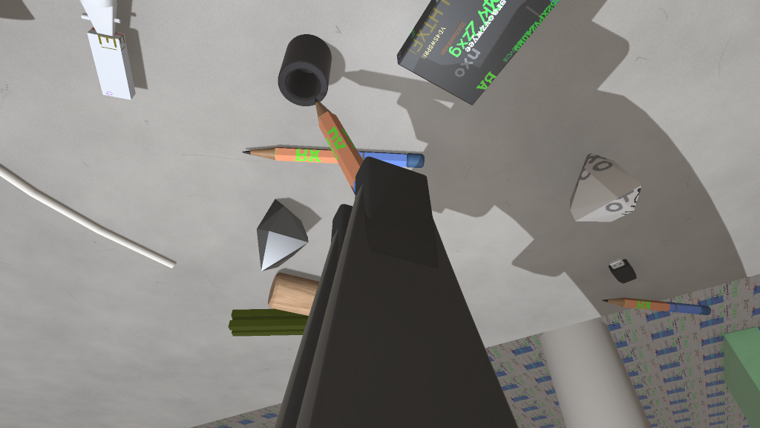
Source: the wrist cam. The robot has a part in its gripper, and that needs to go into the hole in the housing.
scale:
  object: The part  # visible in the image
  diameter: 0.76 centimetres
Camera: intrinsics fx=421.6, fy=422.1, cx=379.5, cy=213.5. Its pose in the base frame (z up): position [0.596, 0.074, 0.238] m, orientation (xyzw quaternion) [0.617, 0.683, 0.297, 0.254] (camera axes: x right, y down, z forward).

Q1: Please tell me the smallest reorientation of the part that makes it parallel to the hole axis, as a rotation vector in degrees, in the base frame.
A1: [20, 4, 0]
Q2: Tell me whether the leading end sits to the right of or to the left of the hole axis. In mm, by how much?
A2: 5.7 mm right
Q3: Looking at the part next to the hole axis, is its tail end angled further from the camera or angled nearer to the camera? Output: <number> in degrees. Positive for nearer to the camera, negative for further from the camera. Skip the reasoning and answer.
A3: +8
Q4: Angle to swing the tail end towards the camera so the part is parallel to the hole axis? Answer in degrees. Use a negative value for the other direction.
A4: -8
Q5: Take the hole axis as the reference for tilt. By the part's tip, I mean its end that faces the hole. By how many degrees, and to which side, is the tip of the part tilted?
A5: 19° to the left
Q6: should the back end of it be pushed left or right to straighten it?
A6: left
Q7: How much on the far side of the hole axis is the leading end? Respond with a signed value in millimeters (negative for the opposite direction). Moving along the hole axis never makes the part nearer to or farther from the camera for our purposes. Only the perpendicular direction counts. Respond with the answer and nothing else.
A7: +1.5
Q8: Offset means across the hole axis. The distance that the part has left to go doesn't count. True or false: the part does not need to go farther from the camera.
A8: True
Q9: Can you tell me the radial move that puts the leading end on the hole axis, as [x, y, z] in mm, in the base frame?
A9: [-2.4, -5.4, 0.0]
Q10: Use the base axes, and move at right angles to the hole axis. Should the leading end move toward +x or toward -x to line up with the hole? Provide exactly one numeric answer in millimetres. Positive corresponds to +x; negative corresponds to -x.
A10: -2.4
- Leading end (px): x=315, y=99
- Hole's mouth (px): x=303, y=85
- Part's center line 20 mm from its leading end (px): x=329, y=124
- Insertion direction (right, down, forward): [-0.02, -0.72, 0.69]
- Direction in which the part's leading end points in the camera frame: [-0.36, -0.65, 0.67]
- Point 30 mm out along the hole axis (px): x=293, y=128
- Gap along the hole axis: 5.6 mm
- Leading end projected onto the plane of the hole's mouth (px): x=316, y=91
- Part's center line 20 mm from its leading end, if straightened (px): x=310, y=128
